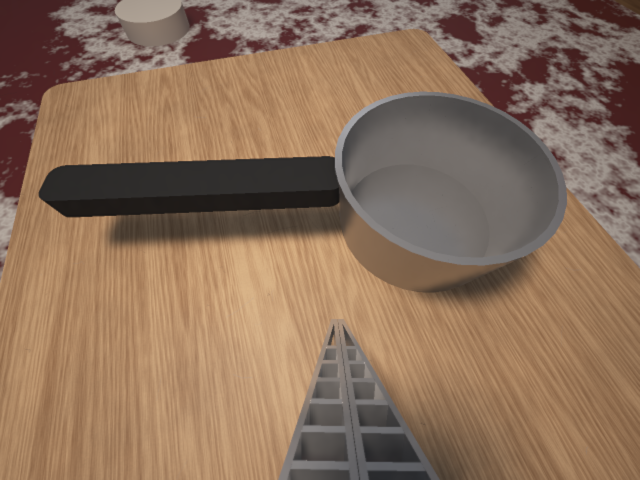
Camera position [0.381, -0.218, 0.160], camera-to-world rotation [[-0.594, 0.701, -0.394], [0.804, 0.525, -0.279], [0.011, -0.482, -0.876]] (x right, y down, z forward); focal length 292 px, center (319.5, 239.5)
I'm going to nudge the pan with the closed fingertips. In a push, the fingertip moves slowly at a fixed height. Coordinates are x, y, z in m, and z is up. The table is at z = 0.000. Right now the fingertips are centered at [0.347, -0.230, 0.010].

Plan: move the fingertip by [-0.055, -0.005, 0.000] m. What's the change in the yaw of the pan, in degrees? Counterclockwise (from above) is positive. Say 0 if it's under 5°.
0
